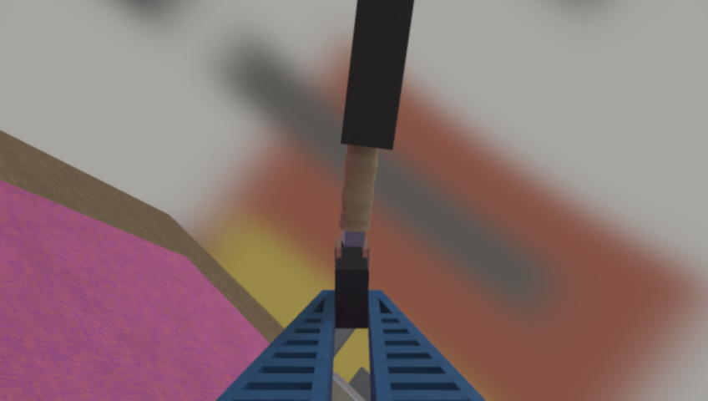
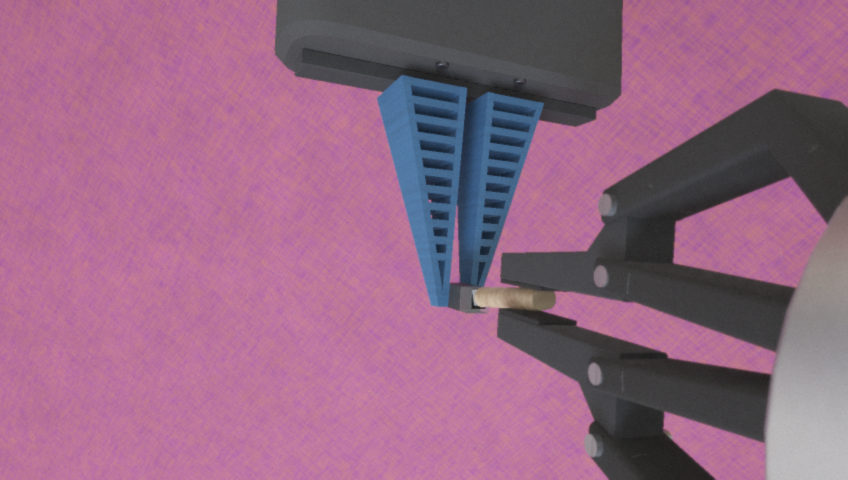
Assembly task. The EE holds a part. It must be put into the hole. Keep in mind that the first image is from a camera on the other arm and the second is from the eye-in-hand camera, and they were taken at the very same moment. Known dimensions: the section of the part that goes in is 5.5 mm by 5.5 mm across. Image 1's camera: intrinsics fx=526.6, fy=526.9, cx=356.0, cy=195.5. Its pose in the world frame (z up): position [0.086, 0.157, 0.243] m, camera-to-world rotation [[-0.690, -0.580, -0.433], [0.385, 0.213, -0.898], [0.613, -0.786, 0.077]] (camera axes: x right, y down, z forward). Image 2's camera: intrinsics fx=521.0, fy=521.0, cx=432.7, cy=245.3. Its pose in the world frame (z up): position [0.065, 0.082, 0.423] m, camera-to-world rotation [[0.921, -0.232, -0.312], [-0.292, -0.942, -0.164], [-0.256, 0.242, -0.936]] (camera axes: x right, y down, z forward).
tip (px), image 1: (352, 242)
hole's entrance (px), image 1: (352, 243)
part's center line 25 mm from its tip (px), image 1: (361, 155)
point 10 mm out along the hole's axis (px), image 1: (352, 208)
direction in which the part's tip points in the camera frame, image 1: [-0.10, 0.94, 0.32]
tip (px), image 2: (479, 296)
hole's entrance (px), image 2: (478, 300)
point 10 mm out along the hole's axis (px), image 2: (492, 304)
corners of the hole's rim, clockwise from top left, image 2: (472, 292), (486, 292), (485, 308), (471, 308)
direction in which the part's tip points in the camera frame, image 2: [-0.33, 0.08, 0.94]
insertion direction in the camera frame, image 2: [-0.41, -0.03, 0.91]
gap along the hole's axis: 0.7 mm
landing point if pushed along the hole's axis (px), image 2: (478, 296)
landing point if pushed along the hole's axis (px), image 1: (352, 245)

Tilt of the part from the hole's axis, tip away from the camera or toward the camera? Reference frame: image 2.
away

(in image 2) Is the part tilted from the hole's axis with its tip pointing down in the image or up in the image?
down

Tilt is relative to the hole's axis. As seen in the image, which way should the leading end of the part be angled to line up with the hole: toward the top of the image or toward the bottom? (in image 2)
top

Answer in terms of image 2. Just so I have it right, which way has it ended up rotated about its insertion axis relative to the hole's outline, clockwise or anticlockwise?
Anticlockwise

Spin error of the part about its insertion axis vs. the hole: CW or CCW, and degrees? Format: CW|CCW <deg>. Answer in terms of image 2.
CCW 9
